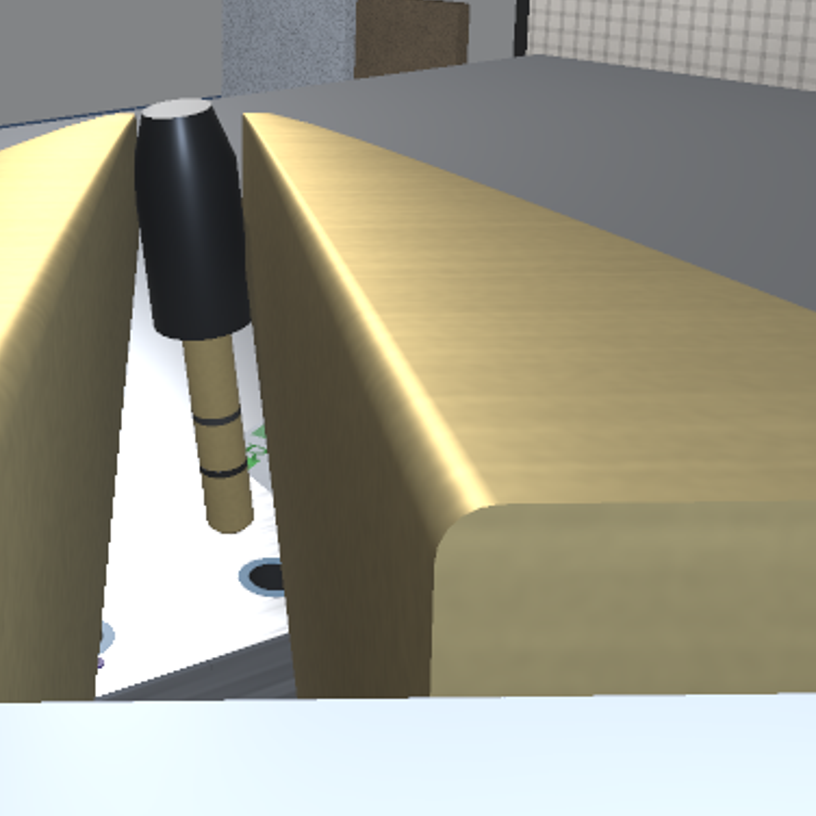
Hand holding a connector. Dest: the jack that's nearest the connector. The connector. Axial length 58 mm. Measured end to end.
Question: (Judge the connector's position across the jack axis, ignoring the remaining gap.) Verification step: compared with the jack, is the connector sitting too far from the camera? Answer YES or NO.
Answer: NO
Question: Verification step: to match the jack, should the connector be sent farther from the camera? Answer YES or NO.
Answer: YES
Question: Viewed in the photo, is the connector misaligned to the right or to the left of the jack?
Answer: Left
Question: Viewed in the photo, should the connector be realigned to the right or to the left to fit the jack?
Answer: Right
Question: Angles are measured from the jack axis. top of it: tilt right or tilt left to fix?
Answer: right
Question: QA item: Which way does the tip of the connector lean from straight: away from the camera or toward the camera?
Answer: The tip leans 5° away from the camera.
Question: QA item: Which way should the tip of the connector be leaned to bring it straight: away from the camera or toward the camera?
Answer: The tip should be leaned 5° toward the camera.
